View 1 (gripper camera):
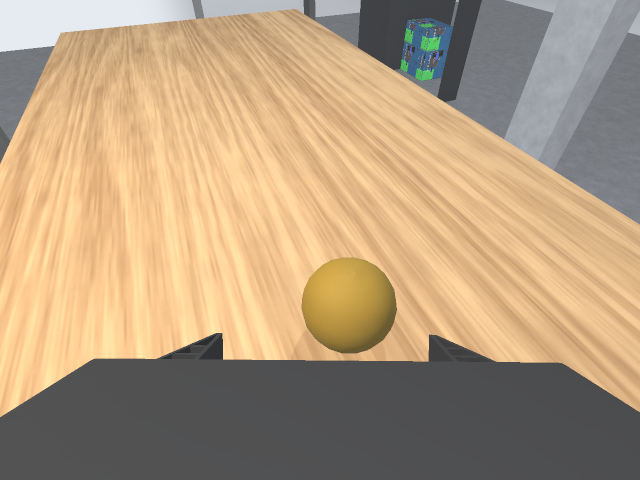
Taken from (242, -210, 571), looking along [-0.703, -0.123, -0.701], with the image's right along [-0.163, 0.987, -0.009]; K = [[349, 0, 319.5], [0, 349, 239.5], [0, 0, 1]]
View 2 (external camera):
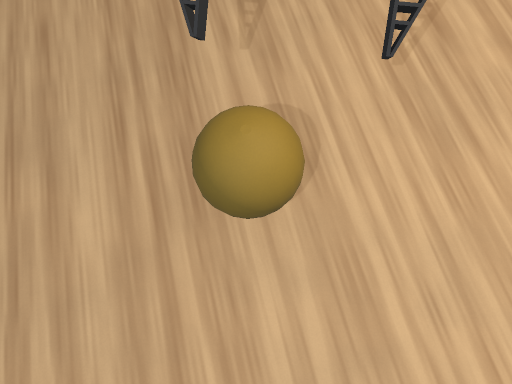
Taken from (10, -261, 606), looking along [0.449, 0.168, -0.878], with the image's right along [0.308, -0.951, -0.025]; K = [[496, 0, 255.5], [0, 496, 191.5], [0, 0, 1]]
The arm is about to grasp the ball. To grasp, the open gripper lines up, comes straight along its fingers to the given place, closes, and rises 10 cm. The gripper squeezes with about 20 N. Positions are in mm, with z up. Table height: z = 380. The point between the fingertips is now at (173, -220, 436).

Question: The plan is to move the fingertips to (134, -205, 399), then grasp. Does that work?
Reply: Yes

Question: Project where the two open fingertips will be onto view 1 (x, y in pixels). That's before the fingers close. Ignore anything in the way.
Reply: (286, 325) and (438, 326)

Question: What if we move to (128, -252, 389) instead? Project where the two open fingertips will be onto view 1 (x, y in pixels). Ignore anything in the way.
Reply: (216, 314) and (354, 315)

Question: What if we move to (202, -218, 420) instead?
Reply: (208, 442) and (428, 445)

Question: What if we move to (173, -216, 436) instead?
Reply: (233, 354) and (439, 356)

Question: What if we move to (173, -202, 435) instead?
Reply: (264, 361) and (472, 363)
